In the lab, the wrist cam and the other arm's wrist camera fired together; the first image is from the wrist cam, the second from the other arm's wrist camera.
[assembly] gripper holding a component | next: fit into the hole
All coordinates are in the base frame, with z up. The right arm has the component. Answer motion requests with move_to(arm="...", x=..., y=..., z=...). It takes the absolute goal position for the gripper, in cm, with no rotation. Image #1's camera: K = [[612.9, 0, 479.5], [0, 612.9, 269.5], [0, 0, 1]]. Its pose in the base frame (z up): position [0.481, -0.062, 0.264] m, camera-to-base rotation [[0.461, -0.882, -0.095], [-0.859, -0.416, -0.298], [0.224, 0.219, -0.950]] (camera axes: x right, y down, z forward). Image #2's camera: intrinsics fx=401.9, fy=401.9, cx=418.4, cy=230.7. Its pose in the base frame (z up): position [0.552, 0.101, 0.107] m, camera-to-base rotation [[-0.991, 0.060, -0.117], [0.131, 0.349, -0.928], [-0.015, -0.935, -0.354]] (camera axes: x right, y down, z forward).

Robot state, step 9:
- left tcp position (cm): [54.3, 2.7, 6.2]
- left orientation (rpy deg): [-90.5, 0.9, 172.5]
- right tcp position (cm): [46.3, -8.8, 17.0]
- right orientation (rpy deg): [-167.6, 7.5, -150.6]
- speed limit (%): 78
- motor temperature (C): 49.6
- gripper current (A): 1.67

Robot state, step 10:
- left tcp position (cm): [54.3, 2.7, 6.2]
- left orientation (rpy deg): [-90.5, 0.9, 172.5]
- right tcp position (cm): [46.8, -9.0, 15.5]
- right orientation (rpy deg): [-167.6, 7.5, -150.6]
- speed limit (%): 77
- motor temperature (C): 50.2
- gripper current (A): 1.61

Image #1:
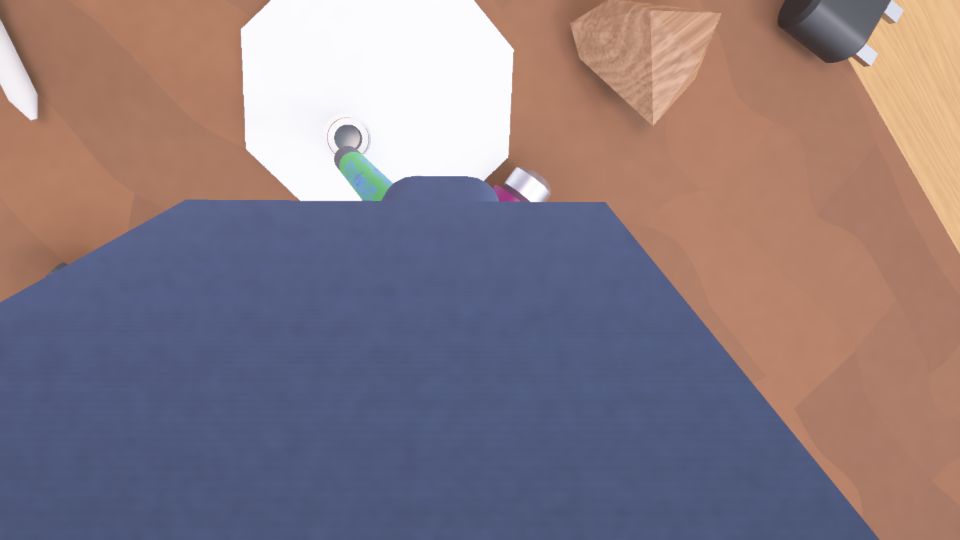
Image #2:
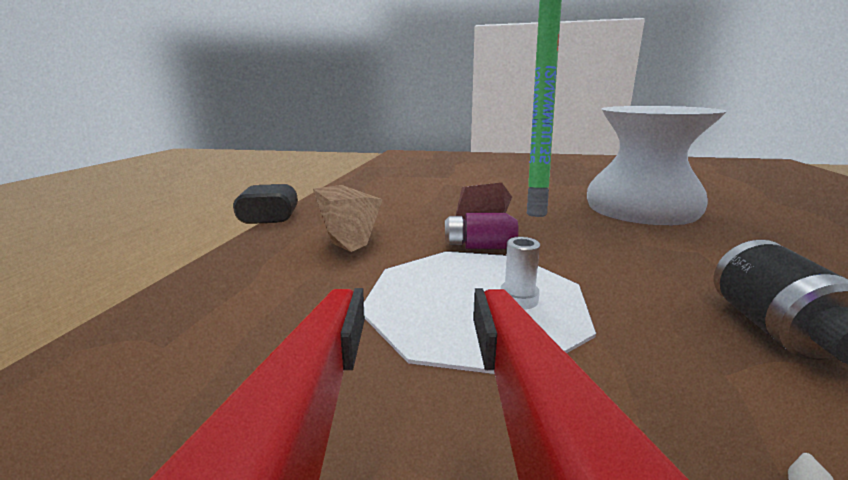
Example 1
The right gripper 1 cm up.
move_to(arm="right", x=46.8, y=-9.0, z=16.5)

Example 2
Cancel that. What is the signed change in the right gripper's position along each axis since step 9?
[0.5, -0.2, -1.5]
